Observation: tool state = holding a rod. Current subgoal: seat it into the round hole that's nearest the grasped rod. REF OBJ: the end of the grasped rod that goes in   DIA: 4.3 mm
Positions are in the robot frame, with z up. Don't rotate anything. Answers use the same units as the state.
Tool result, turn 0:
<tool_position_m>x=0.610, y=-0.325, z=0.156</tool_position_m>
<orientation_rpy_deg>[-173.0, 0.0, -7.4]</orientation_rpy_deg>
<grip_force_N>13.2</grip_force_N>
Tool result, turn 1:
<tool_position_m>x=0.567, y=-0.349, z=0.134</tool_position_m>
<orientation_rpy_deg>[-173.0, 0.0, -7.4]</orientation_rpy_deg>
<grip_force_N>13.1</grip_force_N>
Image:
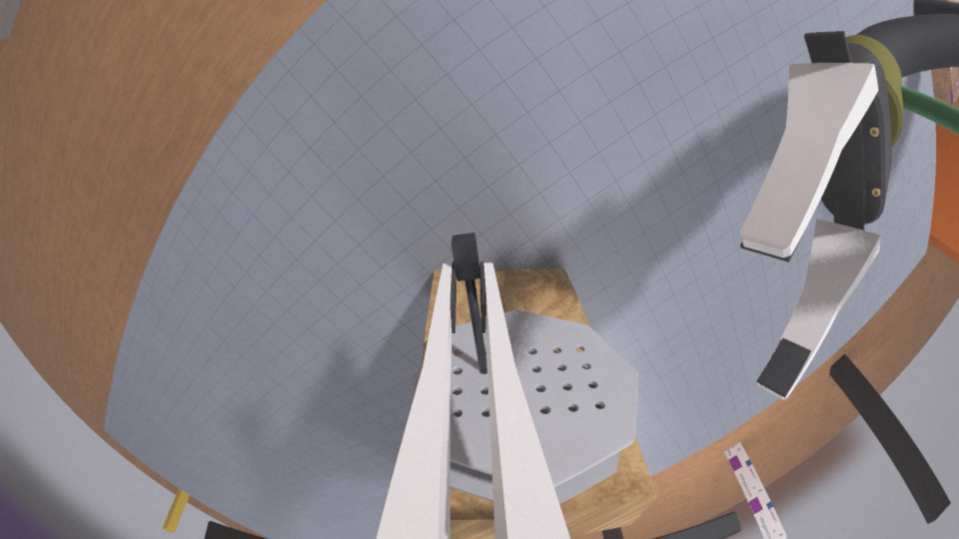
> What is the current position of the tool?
x=0.567, y=-0.349, z=0.134
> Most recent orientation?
[-173.0, 0.0, -7.4]
